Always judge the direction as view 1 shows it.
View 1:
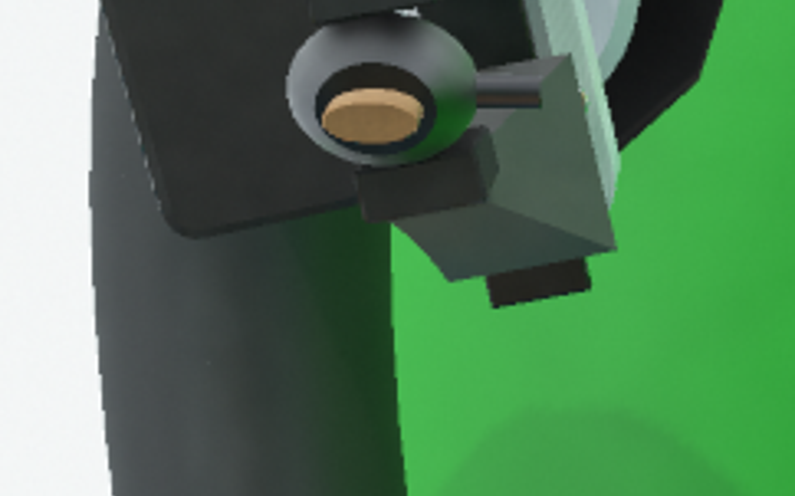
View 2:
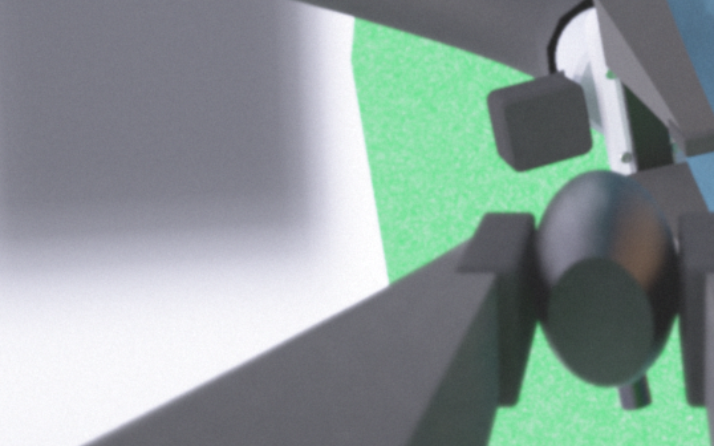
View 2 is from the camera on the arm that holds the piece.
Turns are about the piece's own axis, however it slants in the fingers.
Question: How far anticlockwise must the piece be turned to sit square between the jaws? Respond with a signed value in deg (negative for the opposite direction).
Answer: +11
